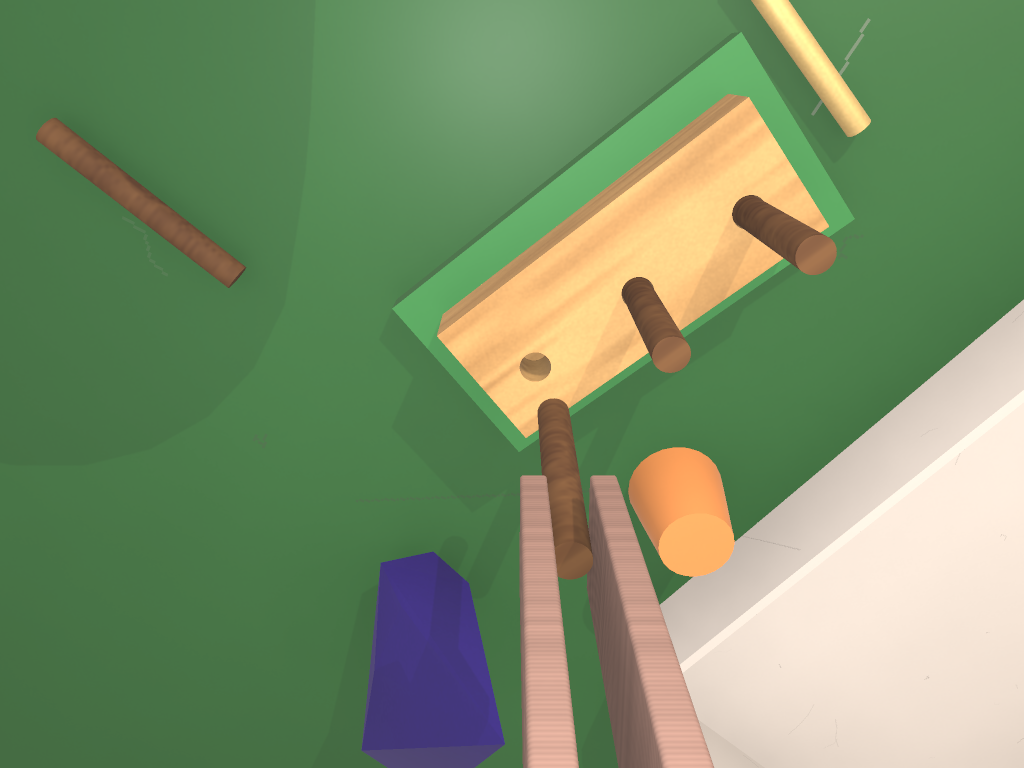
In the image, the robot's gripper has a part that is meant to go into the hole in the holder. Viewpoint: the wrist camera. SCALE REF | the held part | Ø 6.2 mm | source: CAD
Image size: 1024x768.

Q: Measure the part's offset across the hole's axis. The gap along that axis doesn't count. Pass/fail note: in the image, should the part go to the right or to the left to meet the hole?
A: To the left
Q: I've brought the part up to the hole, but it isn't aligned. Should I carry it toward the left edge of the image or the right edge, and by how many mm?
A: The left edge, 3 mm
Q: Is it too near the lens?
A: No
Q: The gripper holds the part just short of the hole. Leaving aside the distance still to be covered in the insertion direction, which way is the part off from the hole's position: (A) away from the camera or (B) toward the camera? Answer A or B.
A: A
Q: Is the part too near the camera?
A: No
